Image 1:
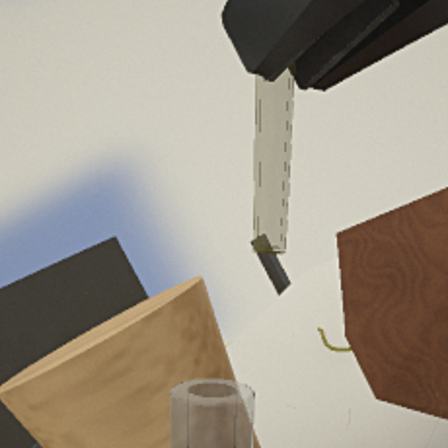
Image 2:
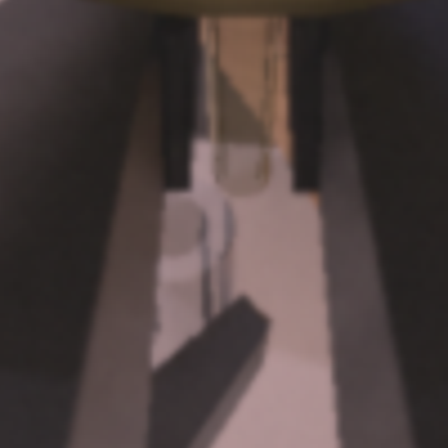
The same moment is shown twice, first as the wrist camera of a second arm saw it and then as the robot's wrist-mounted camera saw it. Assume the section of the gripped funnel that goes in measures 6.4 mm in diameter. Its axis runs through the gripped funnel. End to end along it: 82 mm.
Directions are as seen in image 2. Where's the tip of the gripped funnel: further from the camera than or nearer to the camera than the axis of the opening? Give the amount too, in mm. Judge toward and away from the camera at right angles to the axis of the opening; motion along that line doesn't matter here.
nearer, 4.7 mm
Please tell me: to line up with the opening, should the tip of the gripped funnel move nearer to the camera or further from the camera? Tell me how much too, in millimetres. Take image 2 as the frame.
further, 4.7 mm
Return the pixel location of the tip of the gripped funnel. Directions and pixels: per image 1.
x=269, y=252
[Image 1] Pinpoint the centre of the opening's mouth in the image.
x=212, y=389
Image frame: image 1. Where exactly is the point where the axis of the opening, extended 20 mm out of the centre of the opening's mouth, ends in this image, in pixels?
x=215, y=263
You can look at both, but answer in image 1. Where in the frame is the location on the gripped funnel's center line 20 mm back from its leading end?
x=273, y=123
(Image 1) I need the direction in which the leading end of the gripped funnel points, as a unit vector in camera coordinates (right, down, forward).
[-0.03, 0.99, 0.13]
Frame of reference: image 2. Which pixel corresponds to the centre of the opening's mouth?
x=171, y=224
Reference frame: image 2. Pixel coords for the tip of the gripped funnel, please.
x=242, y=173
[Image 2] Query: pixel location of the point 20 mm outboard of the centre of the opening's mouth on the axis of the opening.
x=163, y=141
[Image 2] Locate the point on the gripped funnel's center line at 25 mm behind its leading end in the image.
x=242, y=37
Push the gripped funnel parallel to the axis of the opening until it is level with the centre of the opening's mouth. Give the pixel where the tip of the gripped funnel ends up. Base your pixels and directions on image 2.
x=241, y=261
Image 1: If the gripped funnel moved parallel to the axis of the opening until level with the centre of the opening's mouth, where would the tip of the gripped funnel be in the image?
x=264, y=387
